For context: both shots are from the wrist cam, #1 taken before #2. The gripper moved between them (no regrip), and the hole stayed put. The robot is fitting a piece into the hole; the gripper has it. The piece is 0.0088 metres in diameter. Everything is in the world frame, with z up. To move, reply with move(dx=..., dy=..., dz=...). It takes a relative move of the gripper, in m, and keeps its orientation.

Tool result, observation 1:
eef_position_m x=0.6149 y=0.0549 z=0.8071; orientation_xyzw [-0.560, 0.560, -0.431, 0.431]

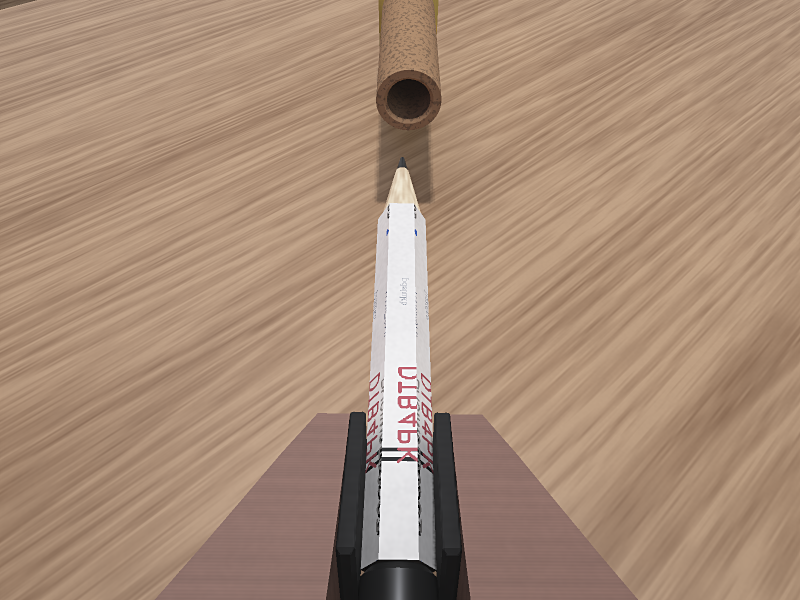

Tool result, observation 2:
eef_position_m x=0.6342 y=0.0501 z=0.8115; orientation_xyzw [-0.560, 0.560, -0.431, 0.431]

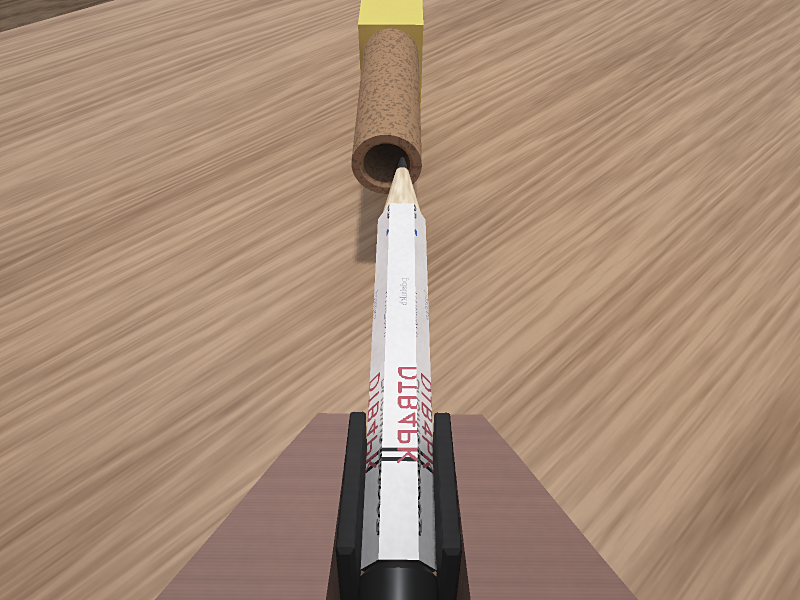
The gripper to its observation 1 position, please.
move(dx=-0.0193, dy=0.0048, dz=-0.0044)

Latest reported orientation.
[-0.560, 0.560, -0.431, 0.431]
